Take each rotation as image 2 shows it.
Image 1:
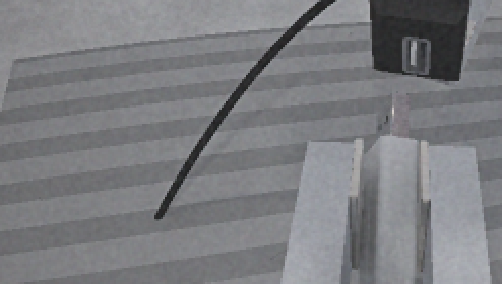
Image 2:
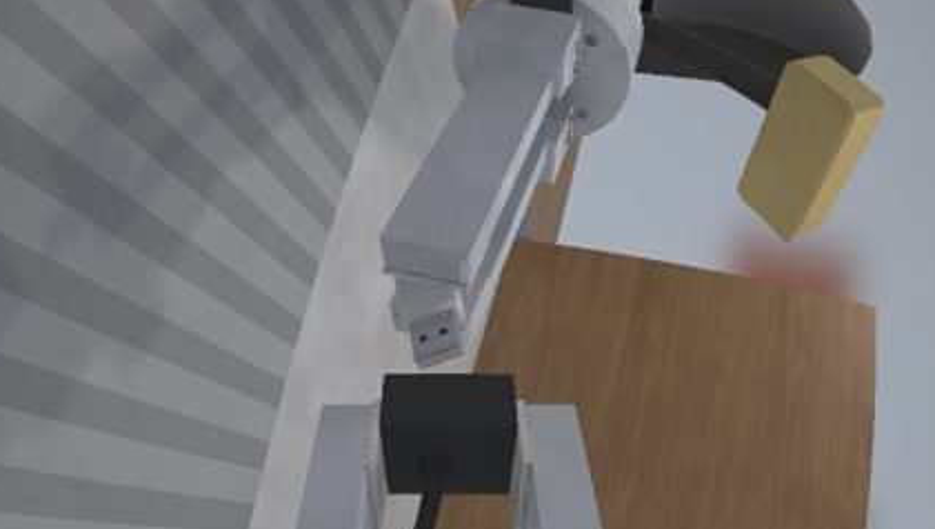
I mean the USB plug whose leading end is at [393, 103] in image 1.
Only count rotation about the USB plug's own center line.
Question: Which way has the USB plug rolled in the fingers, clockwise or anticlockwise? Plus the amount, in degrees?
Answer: 18.6° anticlockwise
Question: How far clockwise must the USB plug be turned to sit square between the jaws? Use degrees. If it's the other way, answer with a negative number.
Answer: 18.6
